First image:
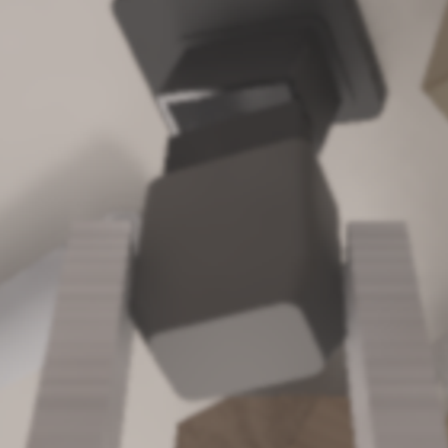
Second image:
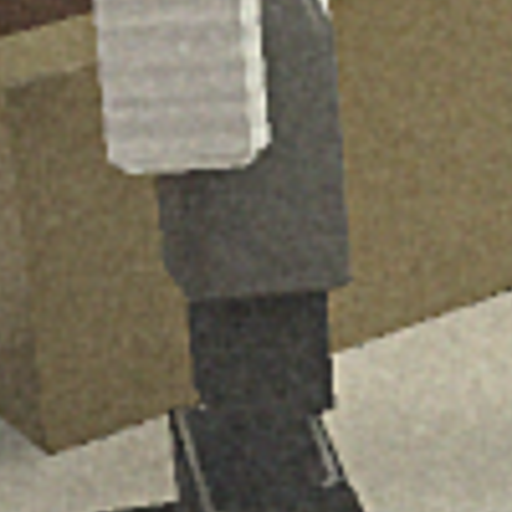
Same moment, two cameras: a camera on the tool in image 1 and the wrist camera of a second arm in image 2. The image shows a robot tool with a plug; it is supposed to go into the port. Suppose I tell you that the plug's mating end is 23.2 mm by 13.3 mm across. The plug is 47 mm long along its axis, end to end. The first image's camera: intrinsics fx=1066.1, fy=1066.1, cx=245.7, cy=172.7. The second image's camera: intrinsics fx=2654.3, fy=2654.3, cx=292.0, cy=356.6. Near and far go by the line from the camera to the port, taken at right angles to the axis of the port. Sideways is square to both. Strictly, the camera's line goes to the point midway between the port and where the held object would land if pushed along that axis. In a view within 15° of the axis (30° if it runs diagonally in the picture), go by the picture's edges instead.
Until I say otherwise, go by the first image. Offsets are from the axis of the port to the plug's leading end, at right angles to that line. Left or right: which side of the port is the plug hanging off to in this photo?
right
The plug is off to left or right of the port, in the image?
Right
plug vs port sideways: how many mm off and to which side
3 mm, right
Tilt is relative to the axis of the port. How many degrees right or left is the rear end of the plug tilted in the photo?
13.3° right.
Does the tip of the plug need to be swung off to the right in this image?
Yes.
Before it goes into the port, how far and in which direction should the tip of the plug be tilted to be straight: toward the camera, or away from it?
9.1° toward the camera
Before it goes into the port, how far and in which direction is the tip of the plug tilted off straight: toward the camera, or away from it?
9.1° away from the camera
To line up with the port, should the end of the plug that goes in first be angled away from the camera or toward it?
toward
